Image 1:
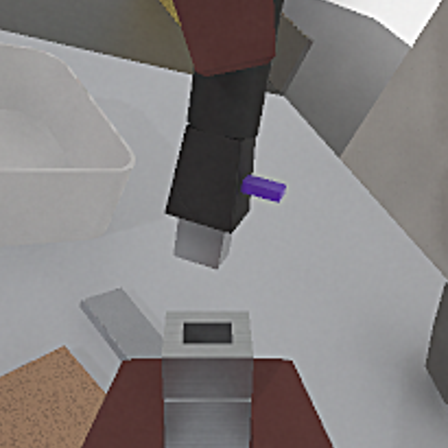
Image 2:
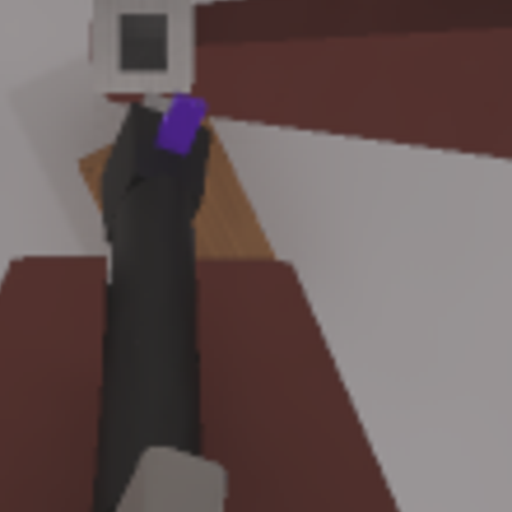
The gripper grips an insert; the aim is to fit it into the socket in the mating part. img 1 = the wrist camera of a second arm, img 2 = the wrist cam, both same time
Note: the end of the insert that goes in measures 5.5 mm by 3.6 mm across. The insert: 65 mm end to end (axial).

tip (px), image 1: [201, 256]
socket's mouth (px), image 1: [207, 332]
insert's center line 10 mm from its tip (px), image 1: [213, 177]
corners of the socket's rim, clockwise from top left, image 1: [183, 321], [231, 321], [232, 343], [182, 343]
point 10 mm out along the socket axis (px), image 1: [207, 265]
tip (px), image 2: [155, 123]
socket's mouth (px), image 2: [143, 42]
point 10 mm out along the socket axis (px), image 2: [141, 103]
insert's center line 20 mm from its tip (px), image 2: [152, 253]
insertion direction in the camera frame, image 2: [0.03, -0.48, 0.88]
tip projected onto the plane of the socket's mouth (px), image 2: [155, 49]
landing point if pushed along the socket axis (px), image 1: [201, 338]

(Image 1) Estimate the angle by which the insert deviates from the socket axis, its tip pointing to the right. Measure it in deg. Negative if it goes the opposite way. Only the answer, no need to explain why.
-8.3

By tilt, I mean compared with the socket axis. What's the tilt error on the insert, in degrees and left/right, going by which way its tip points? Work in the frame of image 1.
8.3° left

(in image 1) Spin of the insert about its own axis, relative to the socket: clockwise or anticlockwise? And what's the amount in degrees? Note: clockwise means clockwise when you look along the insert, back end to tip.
clockwise, 20.6°

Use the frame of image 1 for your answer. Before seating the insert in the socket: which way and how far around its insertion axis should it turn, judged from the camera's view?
counterclockwise 20.6°

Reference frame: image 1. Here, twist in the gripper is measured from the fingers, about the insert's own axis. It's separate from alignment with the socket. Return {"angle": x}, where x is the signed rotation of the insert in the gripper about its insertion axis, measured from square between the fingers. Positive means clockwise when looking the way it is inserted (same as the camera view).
{"angle": 20.6}

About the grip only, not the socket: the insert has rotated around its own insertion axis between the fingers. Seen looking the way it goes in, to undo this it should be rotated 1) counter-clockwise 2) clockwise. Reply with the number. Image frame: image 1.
1

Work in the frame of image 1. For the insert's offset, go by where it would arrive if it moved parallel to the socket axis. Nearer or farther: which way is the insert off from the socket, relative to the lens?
Nearer

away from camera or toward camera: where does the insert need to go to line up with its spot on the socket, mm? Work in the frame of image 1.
away from camera, 1.2 mm

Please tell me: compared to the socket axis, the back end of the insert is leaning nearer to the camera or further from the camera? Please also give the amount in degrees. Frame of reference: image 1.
further, 0.6°

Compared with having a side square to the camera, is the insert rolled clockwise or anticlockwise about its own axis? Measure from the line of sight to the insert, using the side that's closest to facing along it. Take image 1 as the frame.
clockwise

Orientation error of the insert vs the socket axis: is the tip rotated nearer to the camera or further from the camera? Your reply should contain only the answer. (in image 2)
further

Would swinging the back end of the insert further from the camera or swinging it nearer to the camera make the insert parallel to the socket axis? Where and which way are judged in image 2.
further

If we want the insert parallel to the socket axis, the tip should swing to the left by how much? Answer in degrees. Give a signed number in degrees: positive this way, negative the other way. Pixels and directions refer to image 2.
0.6
